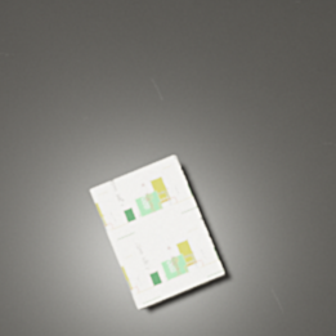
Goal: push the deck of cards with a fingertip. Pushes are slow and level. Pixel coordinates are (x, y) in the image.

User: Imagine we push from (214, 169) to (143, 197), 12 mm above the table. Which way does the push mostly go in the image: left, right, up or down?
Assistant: left

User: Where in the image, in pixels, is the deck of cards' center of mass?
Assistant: (159, 233)

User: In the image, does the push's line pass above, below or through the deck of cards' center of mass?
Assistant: Above it

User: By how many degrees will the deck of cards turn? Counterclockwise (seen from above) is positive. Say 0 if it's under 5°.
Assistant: 43
